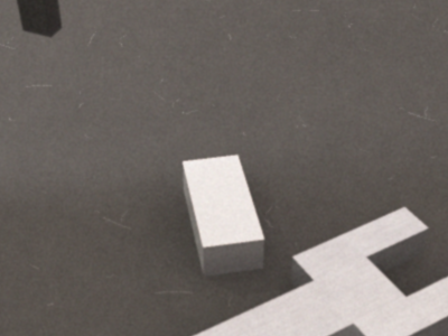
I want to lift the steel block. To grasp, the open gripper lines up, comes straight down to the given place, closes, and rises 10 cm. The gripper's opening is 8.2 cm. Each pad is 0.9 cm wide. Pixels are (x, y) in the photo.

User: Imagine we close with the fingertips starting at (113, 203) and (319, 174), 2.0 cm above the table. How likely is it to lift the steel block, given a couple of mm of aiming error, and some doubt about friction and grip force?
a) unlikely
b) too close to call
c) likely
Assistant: a
